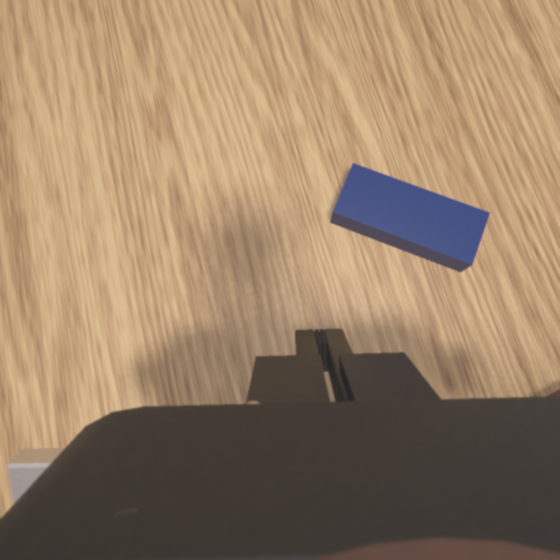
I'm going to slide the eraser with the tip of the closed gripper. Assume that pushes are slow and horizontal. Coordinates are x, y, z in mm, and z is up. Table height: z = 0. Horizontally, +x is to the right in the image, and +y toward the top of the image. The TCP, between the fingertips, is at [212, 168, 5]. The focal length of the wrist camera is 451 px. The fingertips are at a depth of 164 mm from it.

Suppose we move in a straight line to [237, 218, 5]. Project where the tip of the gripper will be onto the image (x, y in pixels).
[382, 212]

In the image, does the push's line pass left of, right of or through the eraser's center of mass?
Left of it

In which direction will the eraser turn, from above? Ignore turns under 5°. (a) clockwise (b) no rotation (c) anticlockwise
a
